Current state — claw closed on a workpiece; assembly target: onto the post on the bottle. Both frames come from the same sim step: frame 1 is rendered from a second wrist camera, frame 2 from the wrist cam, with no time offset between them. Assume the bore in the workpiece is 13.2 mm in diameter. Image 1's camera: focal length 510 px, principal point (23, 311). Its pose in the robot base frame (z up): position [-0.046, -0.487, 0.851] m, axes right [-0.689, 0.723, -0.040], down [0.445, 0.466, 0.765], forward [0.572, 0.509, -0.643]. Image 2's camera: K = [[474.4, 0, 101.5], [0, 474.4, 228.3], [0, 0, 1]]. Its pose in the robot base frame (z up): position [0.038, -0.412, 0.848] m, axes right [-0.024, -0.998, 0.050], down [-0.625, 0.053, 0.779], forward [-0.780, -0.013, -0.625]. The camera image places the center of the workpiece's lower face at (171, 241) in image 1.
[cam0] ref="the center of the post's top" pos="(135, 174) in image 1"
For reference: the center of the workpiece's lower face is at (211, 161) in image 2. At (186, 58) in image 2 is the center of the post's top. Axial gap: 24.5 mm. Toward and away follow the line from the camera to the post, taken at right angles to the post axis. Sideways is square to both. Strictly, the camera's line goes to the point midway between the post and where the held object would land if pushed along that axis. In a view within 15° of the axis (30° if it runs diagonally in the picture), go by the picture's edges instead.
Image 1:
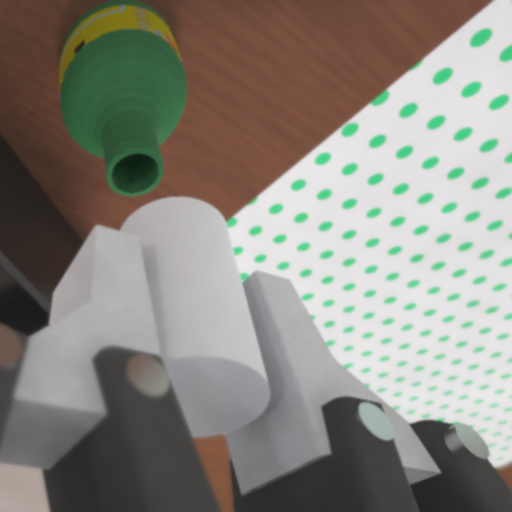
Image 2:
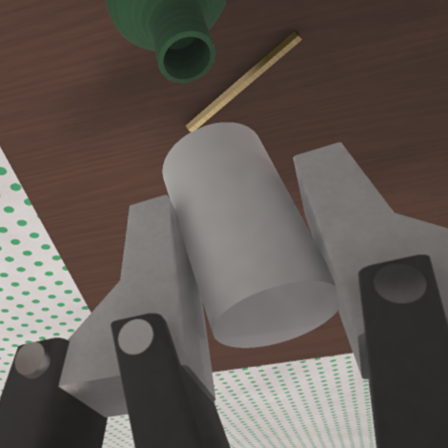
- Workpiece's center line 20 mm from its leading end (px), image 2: (249, 252)
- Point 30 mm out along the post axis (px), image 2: (217, 163)
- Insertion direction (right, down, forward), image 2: [-0.05, -0.78, 0.63]

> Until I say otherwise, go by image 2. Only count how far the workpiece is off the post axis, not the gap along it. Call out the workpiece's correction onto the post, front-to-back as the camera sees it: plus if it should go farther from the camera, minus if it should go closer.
-4.9 mm

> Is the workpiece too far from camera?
Yes
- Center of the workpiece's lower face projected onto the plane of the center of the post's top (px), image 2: (188, 80)
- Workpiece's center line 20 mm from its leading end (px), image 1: (183, 333)
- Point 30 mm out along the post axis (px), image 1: (153, 283)

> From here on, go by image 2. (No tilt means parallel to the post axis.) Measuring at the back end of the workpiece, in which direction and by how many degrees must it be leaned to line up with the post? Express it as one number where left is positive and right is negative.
+5°

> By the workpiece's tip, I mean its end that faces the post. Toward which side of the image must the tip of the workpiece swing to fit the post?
Right
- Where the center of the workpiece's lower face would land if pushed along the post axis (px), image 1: (152, 156)
